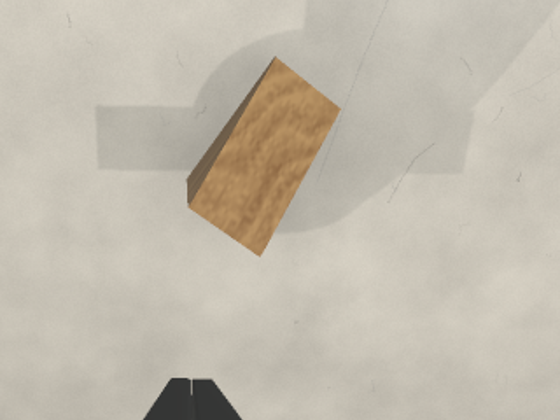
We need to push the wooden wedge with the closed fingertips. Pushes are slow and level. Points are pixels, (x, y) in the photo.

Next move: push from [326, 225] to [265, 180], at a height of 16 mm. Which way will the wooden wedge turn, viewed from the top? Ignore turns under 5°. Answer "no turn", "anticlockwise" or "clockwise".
no turn
